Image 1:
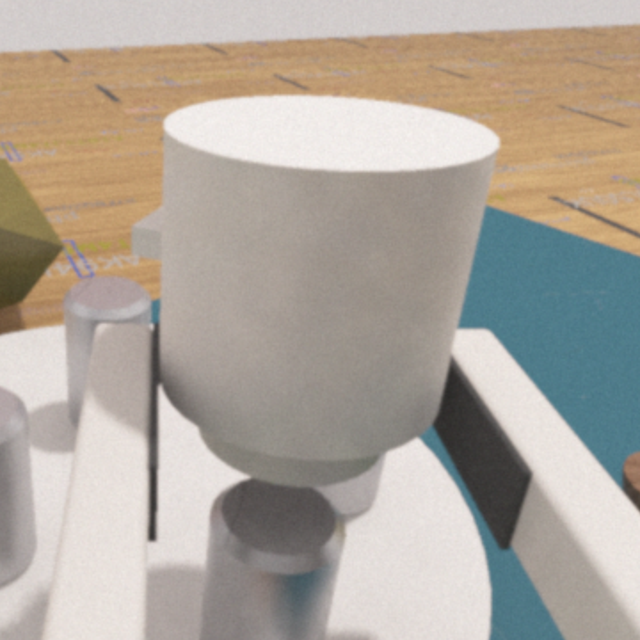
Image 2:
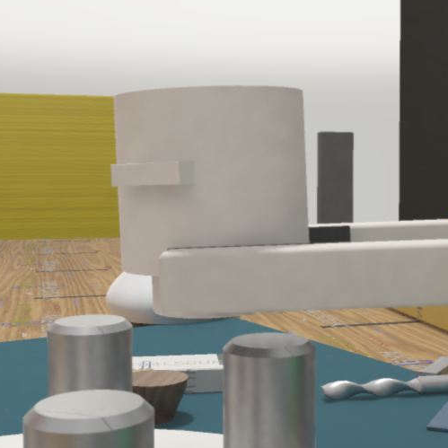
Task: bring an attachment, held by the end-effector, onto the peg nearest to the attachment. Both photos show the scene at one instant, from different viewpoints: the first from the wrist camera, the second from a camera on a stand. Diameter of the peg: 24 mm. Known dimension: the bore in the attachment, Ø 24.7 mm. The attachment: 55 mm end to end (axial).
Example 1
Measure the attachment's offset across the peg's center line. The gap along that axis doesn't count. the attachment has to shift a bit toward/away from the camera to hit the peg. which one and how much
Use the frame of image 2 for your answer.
toward, 4.5 mm
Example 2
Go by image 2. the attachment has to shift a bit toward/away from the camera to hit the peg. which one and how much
toward, 4.5 mm
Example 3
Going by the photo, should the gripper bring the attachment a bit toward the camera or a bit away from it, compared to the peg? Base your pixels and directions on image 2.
A bit toward the camera, 4.5 mm.
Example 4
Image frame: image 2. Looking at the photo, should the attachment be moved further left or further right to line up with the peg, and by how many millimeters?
Further right, 13.1 mm
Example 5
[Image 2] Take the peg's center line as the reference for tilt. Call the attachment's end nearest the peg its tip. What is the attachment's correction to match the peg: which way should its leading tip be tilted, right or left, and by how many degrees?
Left, 3 degrees
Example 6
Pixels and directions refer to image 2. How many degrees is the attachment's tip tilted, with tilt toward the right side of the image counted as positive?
3°
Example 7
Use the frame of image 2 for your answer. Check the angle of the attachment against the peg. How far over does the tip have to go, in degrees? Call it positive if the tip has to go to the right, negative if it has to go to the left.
-3°
